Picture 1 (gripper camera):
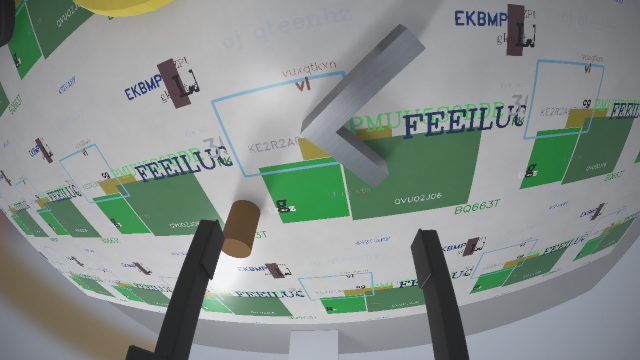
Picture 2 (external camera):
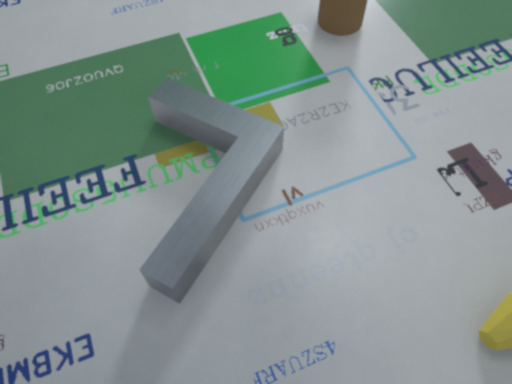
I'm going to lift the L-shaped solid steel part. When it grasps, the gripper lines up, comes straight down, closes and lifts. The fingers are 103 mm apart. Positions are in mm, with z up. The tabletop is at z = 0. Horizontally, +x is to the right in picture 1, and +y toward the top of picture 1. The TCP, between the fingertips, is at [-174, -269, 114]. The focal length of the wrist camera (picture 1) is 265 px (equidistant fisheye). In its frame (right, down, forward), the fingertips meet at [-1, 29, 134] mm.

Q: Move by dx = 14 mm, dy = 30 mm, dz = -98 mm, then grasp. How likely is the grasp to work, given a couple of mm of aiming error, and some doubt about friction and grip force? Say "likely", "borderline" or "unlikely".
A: borderline

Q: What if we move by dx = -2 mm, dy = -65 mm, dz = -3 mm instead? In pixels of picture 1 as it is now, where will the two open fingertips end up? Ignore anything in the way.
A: [244, 281] and [386, 287]

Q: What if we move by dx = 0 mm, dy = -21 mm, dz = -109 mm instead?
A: [264, 148] and [380, 153]

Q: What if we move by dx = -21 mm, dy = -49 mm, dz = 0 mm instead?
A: [214, 271] and [364, 282]

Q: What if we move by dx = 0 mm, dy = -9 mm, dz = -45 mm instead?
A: [244, 185] and [396, 191]
